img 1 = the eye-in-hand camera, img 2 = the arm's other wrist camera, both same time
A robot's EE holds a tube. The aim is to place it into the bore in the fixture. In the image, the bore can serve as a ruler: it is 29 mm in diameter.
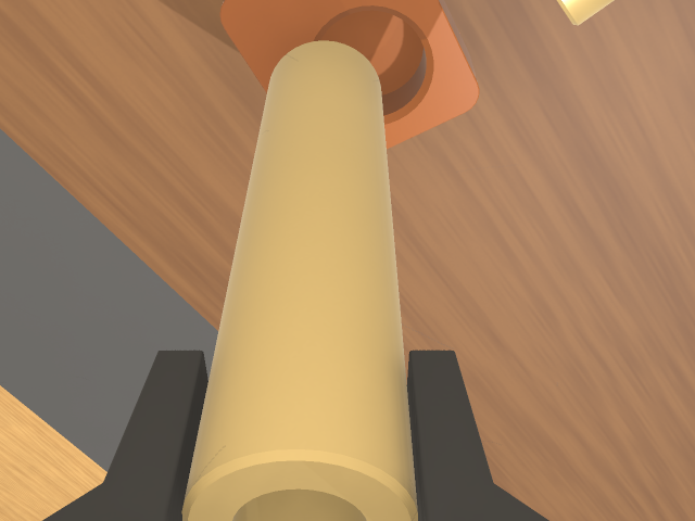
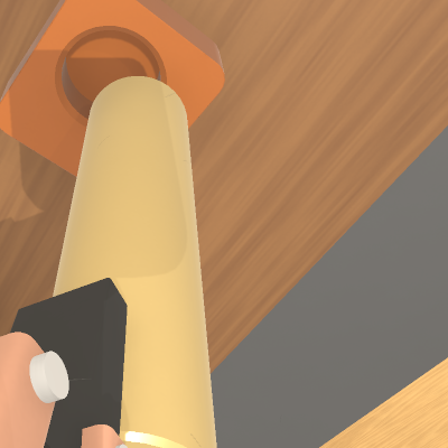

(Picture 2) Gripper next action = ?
Shift the tube 9 mm to the left and 8 mm nearer to the camera. Then guide it straight in.
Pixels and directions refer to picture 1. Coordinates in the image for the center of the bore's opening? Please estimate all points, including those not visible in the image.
(370, 69)
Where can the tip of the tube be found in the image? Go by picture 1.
(324, 95)
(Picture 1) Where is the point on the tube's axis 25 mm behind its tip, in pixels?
(322, 143)
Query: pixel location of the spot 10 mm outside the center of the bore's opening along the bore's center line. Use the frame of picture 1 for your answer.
(370, 85)
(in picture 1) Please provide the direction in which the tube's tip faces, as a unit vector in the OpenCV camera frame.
[0.00, -0.61, 0.80]
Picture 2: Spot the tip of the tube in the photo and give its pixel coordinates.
(138, 124)
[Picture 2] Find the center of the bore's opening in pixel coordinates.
(111, 82)
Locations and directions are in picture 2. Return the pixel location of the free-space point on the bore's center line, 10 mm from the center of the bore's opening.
(109, 96)
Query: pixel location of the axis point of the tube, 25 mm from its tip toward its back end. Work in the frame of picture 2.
(136, 165)
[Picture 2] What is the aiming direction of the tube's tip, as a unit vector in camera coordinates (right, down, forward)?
[0.00, -0.61, 0.80]
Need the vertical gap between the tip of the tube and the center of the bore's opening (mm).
9
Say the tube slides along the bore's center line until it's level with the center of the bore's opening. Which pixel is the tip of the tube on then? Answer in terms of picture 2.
(138, 111)
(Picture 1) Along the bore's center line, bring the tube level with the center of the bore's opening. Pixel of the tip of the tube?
(326, 81)
